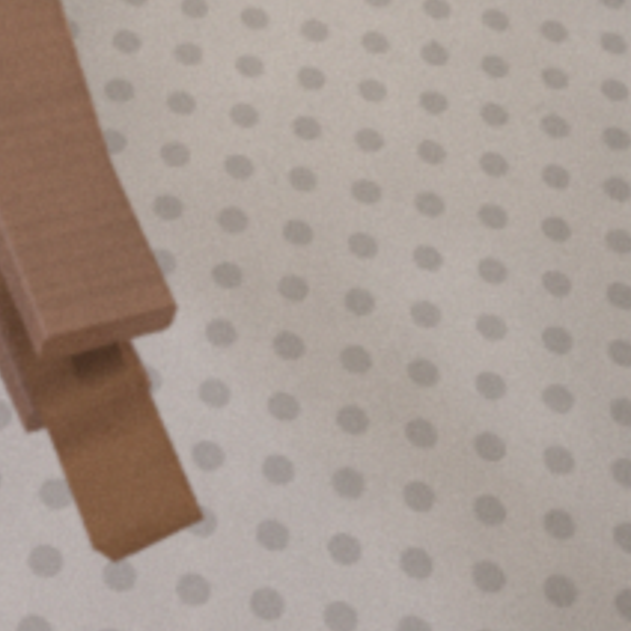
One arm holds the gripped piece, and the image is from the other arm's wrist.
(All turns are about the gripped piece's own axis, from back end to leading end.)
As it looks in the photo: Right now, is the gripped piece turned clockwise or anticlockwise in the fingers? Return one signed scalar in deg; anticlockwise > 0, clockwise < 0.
32
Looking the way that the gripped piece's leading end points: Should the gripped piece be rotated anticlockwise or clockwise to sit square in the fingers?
anticlockwise
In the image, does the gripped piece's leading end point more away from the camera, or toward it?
toward
